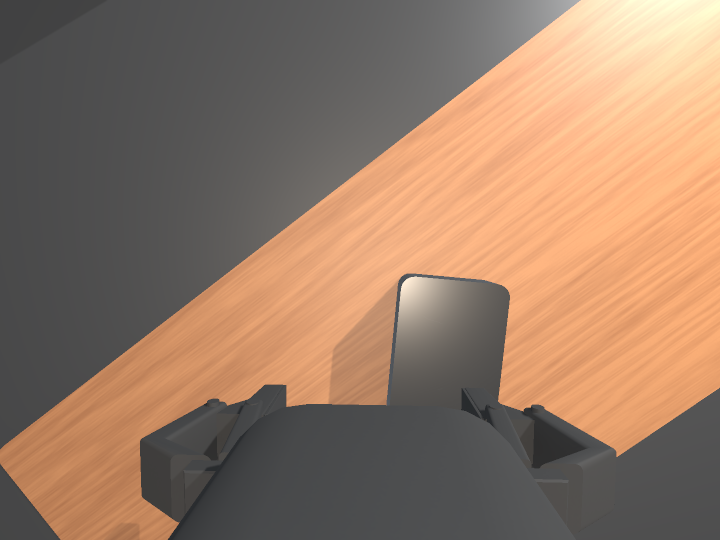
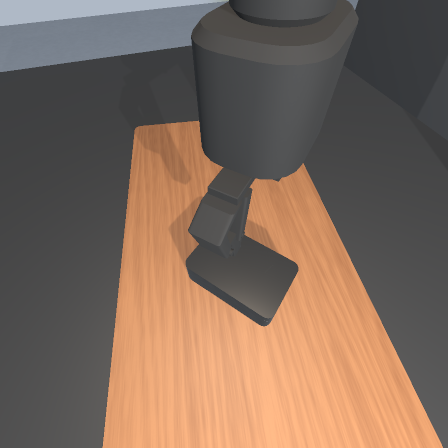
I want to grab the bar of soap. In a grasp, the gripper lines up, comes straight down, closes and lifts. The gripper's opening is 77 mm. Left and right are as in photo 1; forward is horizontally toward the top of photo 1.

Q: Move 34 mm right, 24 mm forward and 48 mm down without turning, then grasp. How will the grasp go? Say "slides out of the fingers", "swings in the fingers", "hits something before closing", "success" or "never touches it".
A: success

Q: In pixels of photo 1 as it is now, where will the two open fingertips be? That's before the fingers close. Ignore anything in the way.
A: [364, 326] and [503, 328]
